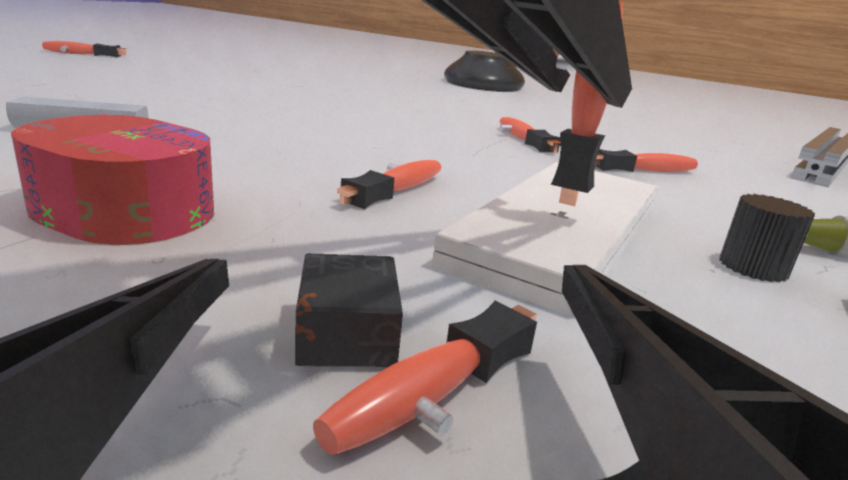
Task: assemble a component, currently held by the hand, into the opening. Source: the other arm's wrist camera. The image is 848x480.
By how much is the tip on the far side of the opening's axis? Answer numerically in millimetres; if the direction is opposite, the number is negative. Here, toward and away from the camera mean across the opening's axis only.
-3.6
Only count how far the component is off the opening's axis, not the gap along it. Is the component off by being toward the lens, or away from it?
Toward the lens, 3.6 mm.
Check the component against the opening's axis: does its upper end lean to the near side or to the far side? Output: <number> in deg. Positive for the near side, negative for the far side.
-0.2
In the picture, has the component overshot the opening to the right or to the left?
It has overshot to the right.
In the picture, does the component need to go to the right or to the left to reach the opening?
It needs to go to the left.
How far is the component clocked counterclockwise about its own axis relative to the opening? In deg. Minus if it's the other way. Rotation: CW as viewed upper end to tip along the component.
1.5
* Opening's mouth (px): (560, 214)
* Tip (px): (569, 202)
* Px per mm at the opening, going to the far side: 1.2
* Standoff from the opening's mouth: 4.9 mm
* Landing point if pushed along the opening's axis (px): (565, 219)
